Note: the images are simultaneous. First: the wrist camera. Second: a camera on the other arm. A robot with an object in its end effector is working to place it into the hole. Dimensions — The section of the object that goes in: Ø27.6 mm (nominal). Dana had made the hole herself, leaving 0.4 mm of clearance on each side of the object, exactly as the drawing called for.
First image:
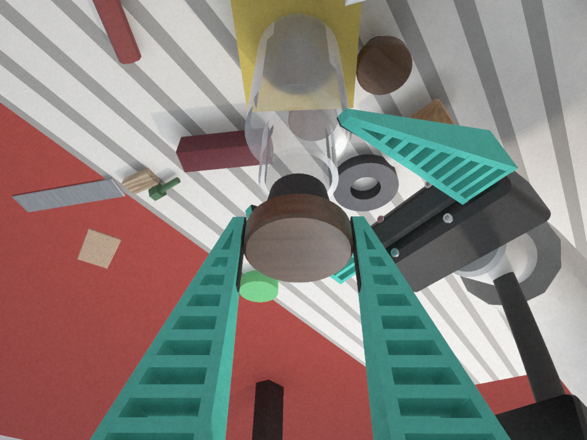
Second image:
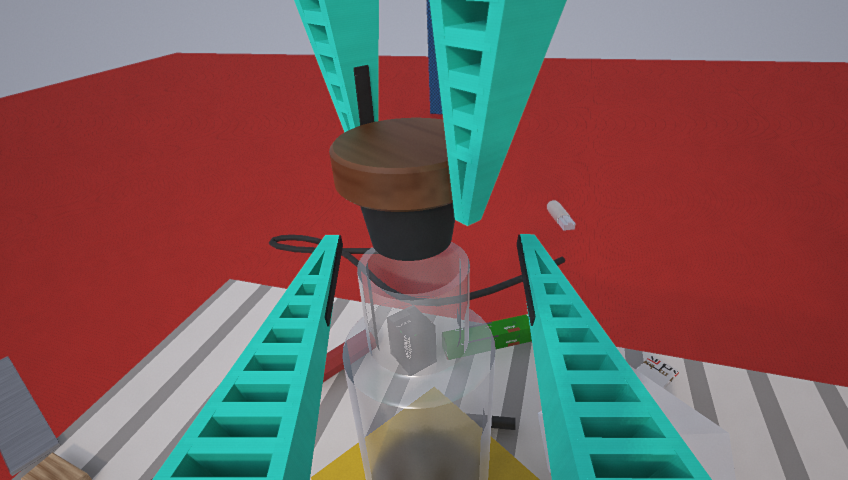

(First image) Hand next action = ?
It's lined up and straight, so push it straight in.
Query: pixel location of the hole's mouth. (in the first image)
(298, 180)
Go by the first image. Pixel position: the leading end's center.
(298, 195)
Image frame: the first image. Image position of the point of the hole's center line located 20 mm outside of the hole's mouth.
(298, 215)
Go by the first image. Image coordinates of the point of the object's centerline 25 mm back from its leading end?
(298, 243)
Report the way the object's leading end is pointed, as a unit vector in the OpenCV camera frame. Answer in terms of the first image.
[0.01, -0.73, 0.68]
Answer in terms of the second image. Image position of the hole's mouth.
(413, 264)
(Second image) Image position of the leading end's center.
(411, 238)
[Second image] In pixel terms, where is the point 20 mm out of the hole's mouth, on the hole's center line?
(409, 204)
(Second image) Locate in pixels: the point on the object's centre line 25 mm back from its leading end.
(406, 156)
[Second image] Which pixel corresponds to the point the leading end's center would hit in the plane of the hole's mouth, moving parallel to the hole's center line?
(413, 264)
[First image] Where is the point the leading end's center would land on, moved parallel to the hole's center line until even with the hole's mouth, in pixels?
(298, 180)
